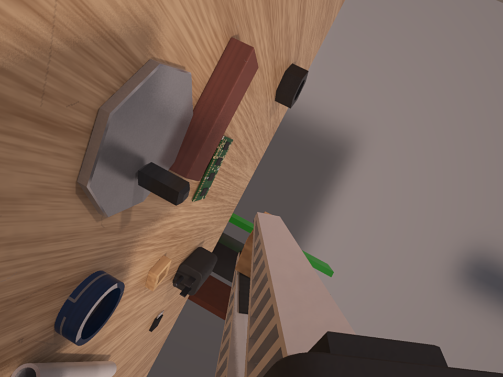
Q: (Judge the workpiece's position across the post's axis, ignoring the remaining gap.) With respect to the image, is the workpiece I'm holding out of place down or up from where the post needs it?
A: down

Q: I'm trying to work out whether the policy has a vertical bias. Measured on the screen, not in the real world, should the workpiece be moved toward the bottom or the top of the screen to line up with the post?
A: Top

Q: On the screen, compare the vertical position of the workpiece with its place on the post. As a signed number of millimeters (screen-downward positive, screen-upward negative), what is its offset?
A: +3.5 mm

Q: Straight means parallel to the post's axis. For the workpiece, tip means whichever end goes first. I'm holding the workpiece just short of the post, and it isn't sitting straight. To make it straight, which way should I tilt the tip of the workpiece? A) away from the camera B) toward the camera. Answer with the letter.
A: B

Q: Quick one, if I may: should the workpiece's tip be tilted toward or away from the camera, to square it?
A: Toward
